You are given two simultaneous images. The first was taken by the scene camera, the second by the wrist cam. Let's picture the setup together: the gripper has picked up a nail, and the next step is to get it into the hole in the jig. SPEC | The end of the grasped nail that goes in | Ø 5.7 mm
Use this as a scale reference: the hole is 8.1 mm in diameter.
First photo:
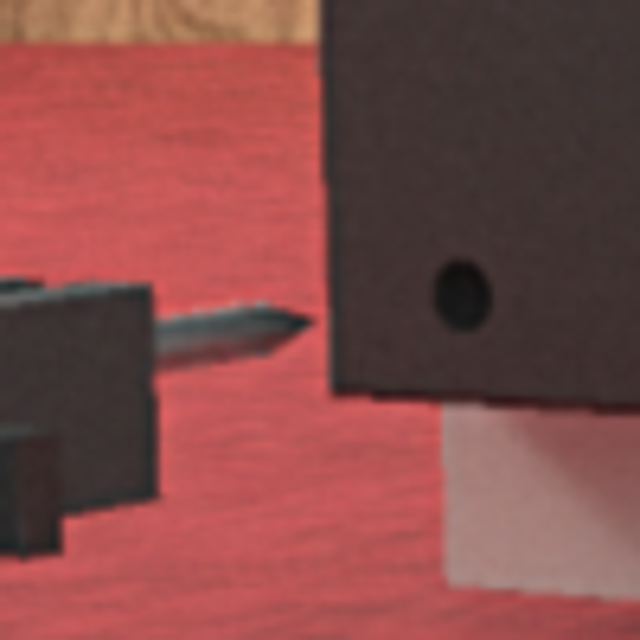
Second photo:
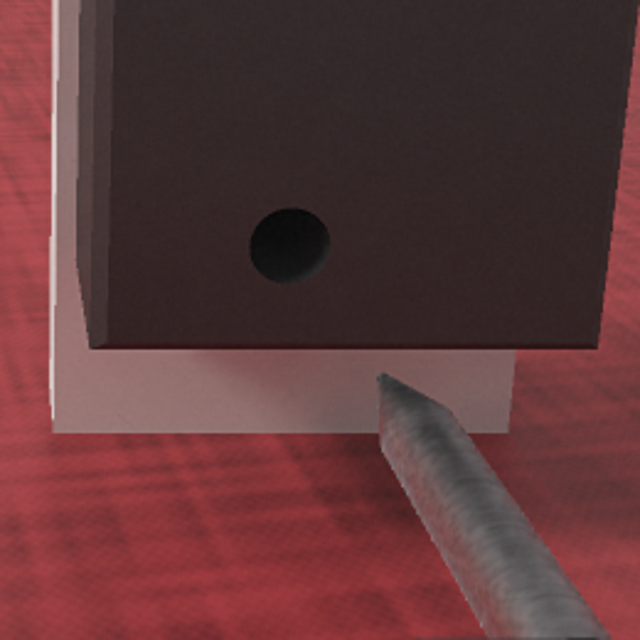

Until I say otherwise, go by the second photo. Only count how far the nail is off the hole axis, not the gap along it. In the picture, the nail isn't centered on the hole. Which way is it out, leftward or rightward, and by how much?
Rightward, 1 mm

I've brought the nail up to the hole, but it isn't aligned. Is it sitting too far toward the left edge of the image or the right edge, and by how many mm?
The right edge, 1 mm
